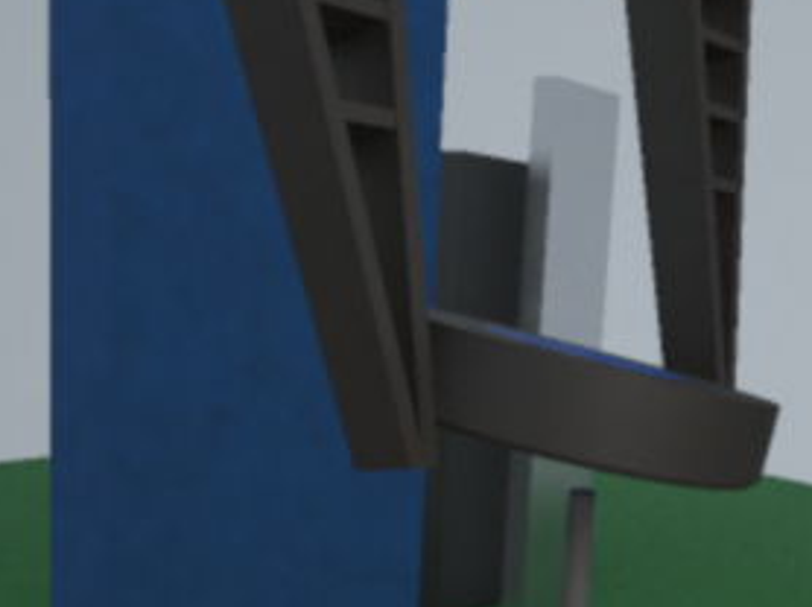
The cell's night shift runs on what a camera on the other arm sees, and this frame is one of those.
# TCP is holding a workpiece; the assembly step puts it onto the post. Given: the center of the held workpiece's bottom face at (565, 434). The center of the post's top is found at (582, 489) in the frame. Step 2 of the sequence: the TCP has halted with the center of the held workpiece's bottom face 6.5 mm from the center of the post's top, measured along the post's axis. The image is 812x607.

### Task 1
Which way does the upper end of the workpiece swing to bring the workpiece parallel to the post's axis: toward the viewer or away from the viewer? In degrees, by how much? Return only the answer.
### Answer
toward, 4°
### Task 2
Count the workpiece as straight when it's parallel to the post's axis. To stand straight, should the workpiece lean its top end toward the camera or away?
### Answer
toward
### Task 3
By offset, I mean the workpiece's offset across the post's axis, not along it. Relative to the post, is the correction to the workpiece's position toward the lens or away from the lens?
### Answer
Away from the lens
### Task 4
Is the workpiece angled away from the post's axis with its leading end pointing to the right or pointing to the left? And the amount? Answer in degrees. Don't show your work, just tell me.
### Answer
left, 10°
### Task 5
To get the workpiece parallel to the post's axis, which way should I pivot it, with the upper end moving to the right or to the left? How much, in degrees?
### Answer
left, 10°
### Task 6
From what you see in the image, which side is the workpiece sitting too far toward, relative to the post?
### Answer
The left
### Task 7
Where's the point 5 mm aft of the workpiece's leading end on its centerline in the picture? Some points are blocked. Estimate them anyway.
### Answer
(577, 389)
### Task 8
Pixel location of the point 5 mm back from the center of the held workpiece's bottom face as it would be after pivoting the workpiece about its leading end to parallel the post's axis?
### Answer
(569, 388)
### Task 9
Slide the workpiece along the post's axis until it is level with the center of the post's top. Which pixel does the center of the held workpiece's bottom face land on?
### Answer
(561, 494)
